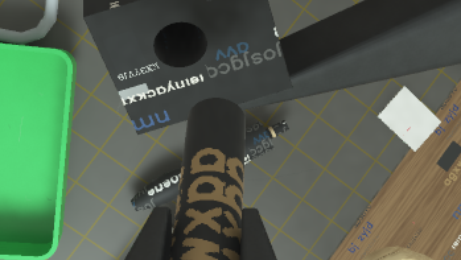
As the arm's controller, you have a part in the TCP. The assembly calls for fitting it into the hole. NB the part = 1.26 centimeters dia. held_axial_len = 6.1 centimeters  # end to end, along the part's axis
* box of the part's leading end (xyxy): [187, 97, 245, 143]
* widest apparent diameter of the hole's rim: 54 px
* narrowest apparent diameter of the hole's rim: 45 px
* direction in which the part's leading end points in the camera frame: [-0.02, -0.62, 0.79]
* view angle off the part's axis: 39°
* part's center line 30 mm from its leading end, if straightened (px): [237, 218]
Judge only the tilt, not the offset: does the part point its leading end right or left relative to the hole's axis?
right
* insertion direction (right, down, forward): [-0.19, -0.60, 0.78]
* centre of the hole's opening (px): [180, 45]
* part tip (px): [216, 121]
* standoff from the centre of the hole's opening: 27 mm
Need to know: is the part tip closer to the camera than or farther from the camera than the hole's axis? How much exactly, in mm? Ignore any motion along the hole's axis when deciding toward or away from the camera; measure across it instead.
farther, 3 mm
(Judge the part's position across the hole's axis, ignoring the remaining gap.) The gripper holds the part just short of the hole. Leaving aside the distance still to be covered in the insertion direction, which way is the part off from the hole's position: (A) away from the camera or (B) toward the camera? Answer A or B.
A
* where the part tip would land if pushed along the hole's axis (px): [202, 52]
